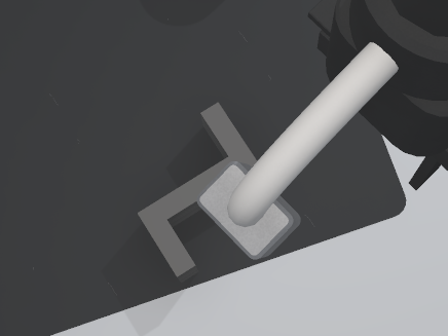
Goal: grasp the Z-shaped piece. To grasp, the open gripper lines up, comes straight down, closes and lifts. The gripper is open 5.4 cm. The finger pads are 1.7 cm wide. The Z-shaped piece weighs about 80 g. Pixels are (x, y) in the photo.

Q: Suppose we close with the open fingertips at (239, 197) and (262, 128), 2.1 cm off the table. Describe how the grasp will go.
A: It slips out as the fingers close.
